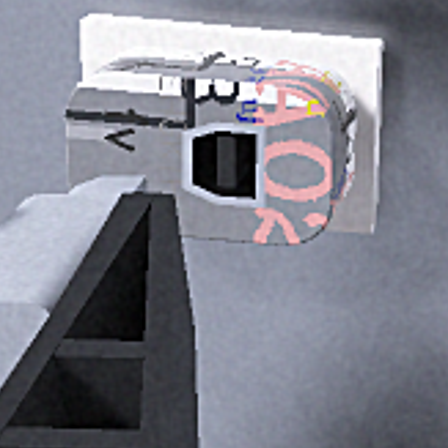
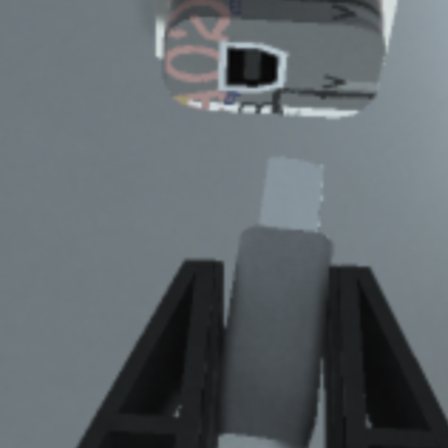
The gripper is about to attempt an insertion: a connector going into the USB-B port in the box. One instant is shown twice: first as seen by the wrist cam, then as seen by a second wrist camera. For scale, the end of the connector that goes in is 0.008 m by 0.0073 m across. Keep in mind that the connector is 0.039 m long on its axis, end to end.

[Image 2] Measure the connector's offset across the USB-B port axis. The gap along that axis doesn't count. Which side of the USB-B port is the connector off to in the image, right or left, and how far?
Right, 6.6 mm
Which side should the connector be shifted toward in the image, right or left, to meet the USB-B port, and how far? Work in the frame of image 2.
Left, 6.6 mm
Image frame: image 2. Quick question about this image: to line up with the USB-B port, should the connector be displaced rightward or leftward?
It should be displaced leftward.
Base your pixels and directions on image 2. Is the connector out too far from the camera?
Yes
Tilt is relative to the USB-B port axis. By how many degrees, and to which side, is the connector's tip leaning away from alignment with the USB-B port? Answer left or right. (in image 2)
5 degrees, right
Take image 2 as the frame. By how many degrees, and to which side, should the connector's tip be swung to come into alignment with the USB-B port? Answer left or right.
5 degrees, left
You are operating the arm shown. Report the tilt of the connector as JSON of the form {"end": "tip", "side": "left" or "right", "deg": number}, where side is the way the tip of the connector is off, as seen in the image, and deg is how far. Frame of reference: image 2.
{"end": "tip", "side": "right", "deg": 5}
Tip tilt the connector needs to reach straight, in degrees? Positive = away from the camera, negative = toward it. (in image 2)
+2°
